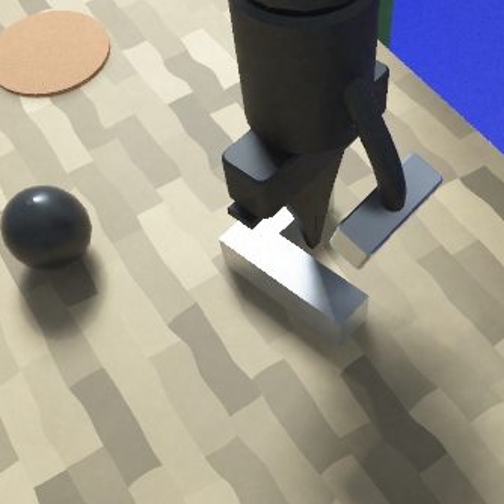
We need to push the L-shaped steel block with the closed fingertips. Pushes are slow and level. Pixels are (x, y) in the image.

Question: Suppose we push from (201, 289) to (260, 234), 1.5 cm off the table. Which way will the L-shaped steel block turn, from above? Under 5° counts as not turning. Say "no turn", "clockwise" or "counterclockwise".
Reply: clockwise
